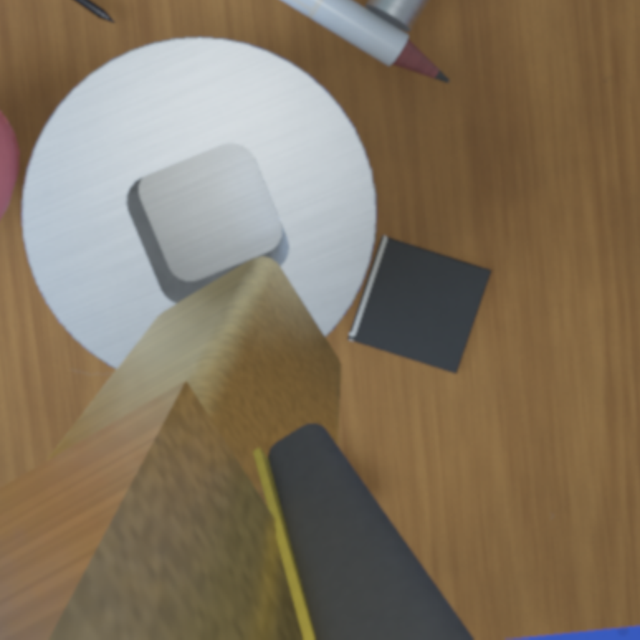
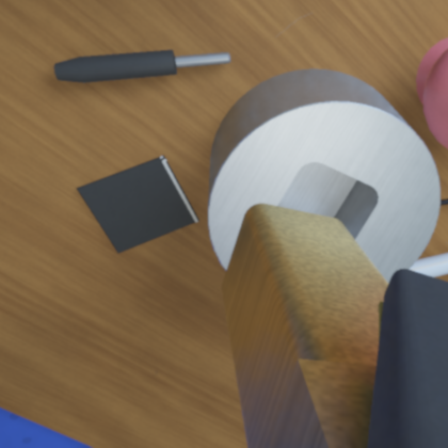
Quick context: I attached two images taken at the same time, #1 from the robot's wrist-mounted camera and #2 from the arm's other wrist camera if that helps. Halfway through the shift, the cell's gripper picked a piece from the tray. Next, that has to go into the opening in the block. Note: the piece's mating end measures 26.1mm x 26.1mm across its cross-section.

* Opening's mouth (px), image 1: (207, 224)
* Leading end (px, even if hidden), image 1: (246, 347)
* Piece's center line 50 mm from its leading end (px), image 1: (195, 481)
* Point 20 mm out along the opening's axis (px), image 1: (205, 237)
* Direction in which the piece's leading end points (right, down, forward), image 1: [0.14, -0.12, 0.98]
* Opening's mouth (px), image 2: (324, 212)
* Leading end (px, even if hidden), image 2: (284, 256)
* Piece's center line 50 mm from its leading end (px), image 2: (329, 361)
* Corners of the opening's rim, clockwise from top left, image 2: (307, 156), (384, 192), (340, 263), (260, 233)
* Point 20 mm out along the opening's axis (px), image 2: (334, 242)
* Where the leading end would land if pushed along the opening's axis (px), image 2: (272, 193)
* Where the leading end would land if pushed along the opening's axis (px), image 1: (243, 300)
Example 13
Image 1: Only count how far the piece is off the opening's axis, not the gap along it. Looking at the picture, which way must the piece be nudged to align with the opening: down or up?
Up
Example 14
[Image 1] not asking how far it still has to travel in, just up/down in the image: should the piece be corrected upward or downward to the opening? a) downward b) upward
b
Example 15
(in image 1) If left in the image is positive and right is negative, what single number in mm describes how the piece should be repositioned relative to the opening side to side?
+7.7 mm
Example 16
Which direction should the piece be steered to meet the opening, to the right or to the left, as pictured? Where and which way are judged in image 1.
It should be steered to the left.
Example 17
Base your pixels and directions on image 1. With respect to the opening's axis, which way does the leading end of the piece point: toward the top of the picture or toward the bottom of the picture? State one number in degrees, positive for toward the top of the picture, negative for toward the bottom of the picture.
3
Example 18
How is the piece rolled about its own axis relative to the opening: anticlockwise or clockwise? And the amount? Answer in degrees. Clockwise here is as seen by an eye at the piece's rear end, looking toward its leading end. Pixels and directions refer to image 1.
Anticlockwise, 10 degrees
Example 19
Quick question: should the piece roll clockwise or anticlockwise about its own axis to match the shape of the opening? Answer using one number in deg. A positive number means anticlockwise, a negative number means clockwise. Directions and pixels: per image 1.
-10
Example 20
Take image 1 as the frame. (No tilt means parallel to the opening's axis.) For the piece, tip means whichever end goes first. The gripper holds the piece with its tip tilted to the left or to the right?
The tip is tilted to the right.
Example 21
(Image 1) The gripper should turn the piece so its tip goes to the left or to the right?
So the tip goes to the left.
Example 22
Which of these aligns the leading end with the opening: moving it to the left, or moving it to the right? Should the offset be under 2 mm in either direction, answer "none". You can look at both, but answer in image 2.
Right
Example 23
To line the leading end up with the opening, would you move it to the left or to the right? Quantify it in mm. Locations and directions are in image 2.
Right, 14.1 mm
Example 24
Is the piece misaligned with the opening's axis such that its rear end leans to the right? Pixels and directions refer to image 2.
Yes
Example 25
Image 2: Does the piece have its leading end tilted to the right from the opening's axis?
No
